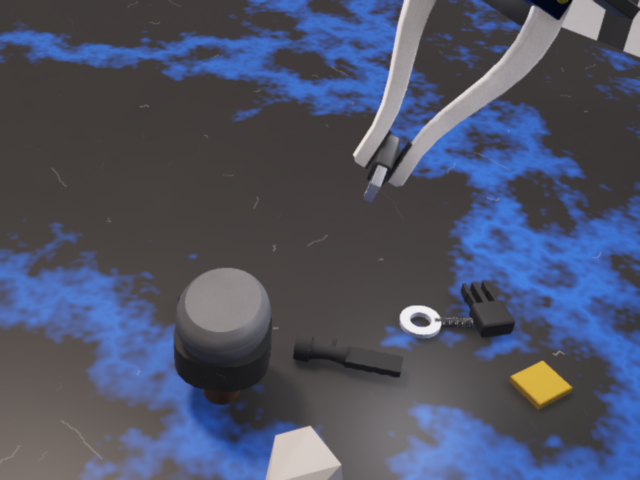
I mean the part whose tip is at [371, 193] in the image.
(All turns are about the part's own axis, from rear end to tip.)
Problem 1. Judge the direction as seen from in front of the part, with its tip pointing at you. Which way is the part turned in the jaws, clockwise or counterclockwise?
counterclockwise
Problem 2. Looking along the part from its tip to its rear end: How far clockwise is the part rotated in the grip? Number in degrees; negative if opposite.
-13
